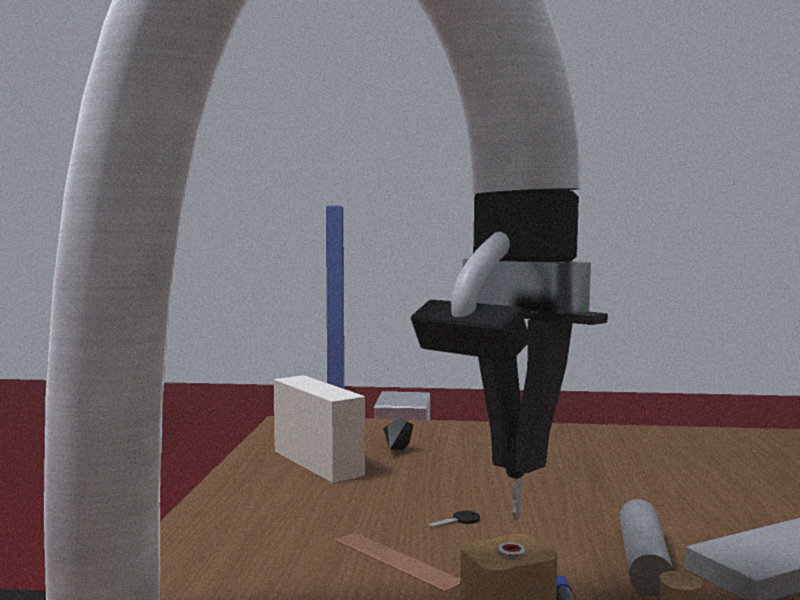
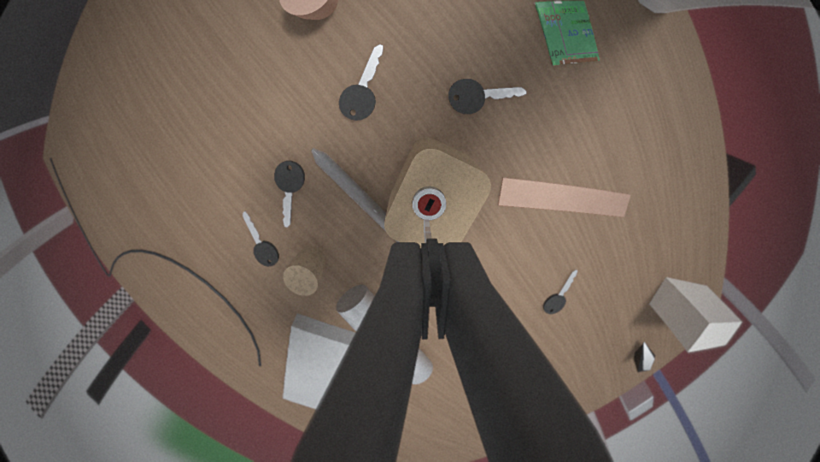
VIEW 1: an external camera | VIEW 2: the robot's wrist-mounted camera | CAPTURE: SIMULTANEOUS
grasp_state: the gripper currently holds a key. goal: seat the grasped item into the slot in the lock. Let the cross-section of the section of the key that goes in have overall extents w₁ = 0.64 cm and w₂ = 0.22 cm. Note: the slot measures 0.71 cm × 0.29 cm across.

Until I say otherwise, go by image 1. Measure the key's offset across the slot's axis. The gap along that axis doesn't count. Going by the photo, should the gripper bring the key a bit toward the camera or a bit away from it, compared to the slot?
A bit away from the camera, 1.1 mm.
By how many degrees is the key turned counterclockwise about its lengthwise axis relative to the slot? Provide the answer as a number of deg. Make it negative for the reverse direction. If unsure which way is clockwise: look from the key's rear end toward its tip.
25
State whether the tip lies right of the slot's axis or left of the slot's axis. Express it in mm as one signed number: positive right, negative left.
2.4
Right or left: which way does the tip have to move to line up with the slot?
Left
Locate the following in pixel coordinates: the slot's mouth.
(511, 547)
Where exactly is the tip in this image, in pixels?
(515, 520)
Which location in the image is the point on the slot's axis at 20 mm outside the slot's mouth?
(512, 518)
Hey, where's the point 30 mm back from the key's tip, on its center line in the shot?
(517, 474)
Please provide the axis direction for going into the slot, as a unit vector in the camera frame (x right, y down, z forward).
[0.00, 0.99, 0.10]
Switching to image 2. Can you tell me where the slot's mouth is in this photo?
(429, 205)
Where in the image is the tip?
(426, 221)
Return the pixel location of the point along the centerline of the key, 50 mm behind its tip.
(433, 293)
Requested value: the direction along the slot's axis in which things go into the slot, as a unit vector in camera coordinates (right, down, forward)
[0.01, -0.44, 0.90]
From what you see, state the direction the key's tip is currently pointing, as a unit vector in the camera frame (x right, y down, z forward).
[0.00, -0.46, 0.89]
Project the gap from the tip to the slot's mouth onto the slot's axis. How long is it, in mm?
19.3 mm
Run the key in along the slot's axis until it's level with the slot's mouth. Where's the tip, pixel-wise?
(424, 205)
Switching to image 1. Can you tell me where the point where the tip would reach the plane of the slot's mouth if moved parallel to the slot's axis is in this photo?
(515, 548)
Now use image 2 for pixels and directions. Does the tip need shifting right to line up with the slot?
Yes
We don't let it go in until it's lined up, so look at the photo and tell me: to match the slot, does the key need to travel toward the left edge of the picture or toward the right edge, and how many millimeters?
Toward the right edge, 2.7 mm
